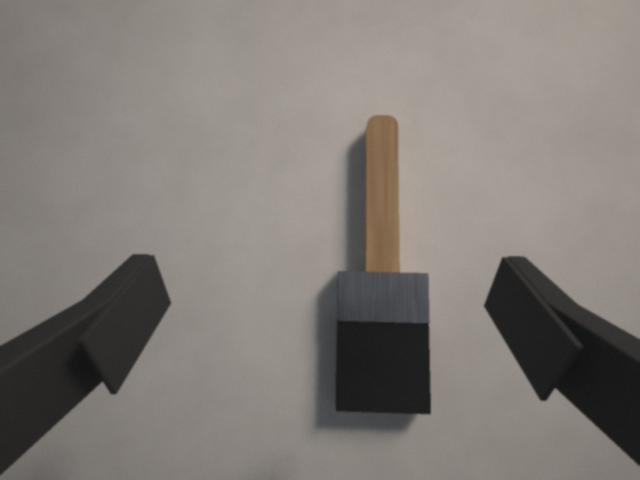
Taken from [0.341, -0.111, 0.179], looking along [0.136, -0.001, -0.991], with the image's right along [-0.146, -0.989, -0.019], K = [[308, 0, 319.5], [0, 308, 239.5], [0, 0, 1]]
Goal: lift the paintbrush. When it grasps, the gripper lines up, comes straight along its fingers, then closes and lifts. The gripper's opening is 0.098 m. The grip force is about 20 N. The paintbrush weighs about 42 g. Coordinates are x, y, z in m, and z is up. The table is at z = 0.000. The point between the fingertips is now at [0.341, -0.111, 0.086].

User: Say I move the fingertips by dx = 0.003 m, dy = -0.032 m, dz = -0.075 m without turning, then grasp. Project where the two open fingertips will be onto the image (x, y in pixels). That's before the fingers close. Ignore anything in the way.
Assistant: [293, 265] and [475, 266]

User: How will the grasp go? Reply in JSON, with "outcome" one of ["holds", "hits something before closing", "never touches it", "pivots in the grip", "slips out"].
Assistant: {"outcome": "holds"}

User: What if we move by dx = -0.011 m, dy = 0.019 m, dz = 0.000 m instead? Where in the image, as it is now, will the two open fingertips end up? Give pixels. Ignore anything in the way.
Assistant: [104, 327] and [436, 331]

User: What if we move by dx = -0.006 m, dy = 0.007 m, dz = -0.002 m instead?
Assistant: [147, 301] and [469, 304]

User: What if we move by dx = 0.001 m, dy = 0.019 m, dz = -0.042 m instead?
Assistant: [169, 285] and [394, 287]

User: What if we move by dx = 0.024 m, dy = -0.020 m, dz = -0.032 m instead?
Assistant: [247, 215] and [485, 215]

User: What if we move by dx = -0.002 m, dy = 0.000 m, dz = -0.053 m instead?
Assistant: [222, 284] and [432, 286]

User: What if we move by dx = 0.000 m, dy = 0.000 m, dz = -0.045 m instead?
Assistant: [216, 280] and [437, 282]

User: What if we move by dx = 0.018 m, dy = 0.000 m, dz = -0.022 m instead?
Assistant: [190, 231] and [449, 232]

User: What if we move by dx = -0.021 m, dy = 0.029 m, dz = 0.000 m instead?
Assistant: [71, 367] and [407, 372]
